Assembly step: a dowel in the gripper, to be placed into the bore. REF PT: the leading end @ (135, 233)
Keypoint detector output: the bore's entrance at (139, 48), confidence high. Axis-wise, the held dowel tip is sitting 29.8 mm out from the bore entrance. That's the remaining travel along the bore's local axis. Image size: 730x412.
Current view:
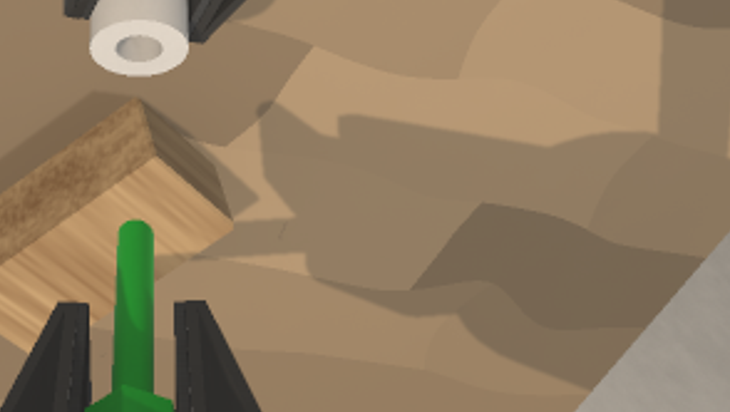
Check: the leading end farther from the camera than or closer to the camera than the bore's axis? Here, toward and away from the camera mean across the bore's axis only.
farther

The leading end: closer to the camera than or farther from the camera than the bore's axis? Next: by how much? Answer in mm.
farther, 8.8 mm

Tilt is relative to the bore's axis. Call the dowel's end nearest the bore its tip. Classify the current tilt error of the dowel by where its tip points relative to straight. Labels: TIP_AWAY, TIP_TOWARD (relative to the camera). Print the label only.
TIP_AWAY

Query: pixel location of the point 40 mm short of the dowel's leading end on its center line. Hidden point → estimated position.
(132, 399)

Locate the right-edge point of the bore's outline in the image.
(162, 48)

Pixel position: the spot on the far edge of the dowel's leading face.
(135, 248)

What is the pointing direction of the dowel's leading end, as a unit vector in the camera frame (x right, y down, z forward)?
[0.01, -0.45, 0.89]

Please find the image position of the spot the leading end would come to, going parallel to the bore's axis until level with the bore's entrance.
(135, 77)
